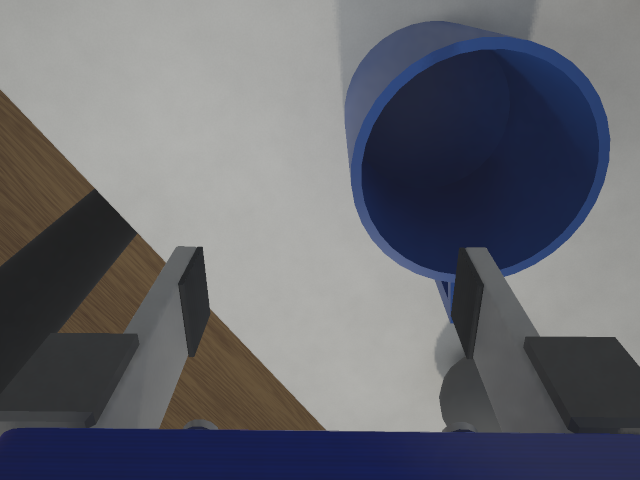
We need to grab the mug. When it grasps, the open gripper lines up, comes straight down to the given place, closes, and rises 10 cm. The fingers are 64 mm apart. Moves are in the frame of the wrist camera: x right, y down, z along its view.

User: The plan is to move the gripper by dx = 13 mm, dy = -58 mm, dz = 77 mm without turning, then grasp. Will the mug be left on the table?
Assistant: No.
